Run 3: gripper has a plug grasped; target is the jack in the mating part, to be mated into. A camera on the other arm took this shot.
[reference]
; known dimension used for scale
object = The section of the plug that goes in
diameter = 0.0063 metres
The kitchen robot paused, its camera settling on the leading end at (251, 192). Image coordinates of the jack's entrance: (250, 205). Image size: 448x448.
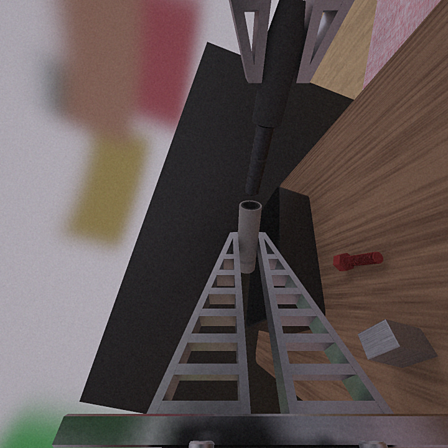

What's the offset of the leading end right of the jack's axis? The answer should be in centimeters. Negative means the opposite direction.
0.00
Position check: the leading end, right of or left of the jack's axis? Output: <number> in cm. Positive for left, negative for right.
0.00
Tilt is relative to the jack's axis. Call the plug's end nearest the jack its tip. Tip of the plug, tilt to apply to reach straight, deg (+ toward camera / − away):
11°
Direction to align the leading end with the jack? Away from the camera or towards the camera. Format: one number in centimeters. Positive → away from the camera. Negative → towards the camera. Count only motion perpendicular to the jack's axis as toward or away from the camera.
-0.02
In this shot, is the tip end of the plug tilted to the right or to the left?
It's tilted to the left.
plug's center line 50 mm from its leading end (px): (282, 46)
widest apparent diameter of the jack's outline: 15 px
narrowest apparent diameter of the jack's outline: 7 px
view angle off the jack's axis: 63°
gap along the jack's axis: 0.63 cm
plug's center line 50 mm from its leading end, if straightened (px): (263, 48)
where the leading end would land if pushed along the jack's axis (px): (250, 205)
